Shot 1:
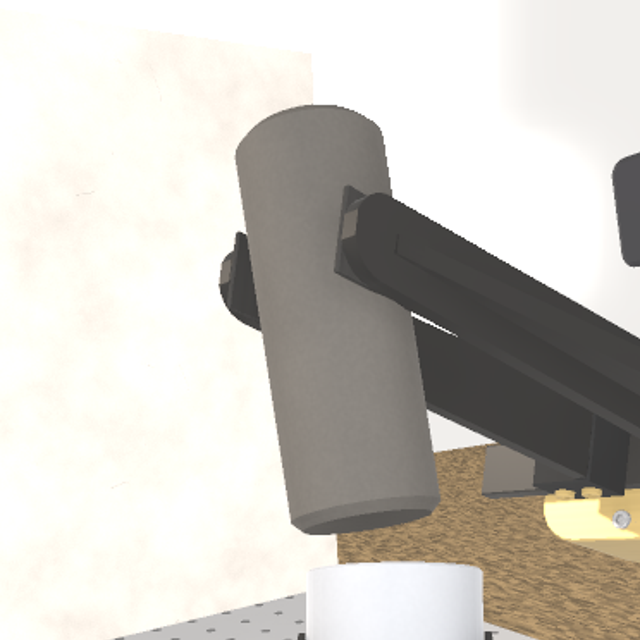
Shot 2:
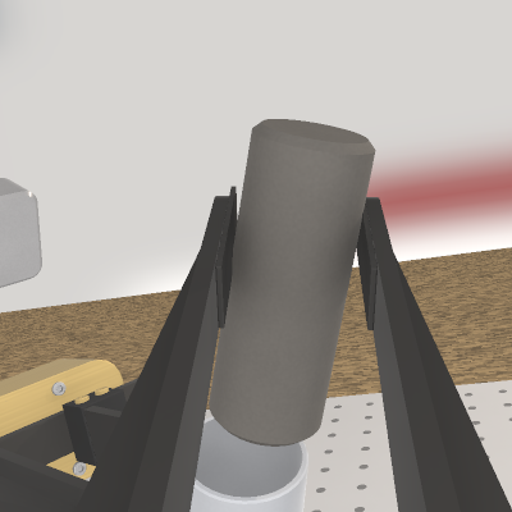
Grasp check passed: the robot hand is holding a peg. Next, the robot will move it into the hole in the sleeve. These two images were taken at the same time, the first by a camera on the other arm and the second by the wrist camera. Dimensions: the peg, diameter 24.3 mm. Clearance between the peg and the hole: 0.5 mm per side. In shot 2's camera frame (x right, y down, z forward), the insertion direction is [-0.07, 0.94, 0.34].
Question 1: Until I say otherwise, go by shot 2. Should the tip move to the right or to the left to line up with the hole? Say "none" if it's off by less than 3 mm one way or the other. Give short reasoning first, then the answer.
Tip at [264, 416], hole at [243, 452]
Gap along the axis ≈ 7.9 mm
Pushed straight in, it lands at [262, 446]
Its miss has a component of 17.6 px to the right
Scale that way ≈ 4.64 px/mm
Offset = 17.6 / 4.64 = 3.8 mm
Final answer: Left
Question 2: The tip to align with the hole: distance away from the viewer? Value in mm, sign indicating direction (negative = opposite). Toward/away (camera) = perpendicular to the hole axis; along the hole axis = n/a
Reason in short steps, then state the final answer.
Shot 2: tip at [264, 416], hole at [243, 452]
Shot 1: tip at [367, 522], hole at [394, 571]
Let g be the gap along the axis, d the offset away from shot 2's camera, and s the offset to the right in shot 2
s ≈ 3.8 mm
In shot 2 it looks 7.3 mm out along the axis: 0.75 g + 0.66 d - 0.01 s = 7.3
In shot 1 it looks 7.8 mm out along the axis: 1.0 g + 0.07 d - 0.07 s = 7.8
Solving: g = 7.9 mm, d = 2.1 mm
Final answer: -2.1
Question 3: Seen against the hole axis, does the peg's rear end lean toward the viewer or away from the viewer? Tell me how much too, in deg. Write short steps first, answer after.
Tip at [264, 416]
50 mm back along its center line: [304, 192]
If it were straight, that would be at [281, 199]
The difference has a component of 11.0 px away from the viewer
At about 1.87 px/mm, that's 11.0 / 1.87 = 5.9 mm
Its rear end leans asin(5.9 / 50) = 7° that way, so its tip points toward the viewer
Final answer: 7 degrees away
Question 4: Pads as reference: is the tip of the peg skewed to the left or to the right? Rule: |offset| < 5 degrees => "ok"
Left
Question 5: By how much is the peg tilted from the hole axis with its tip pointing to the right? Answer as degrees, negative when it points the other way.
-5
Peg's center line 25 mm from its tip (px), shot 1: [343, 369]
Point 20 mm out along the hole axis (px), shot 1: [393, 446]
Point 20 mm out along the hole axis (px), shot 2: [249, 373]
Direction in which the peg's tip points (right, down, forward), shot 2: [-0.16, 0.96, 0.23]
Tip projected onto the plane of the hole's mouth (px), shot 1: [368, 571]
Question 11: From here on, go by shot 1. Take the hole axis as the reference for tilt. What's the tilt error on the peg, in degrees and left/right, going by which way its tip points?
8° right
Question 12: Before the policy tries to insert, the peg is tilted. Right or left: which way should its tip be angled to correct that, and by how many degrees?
Left, 8 degrees
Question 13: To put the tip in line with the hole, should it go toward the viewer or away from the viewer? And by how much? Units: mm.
1.2 mm toward
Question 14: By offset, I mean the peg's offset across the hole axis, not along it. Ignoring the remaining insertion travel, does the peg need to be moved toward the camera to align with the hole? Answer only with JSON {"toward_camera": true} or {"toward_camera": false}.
{"toward_camera": true}
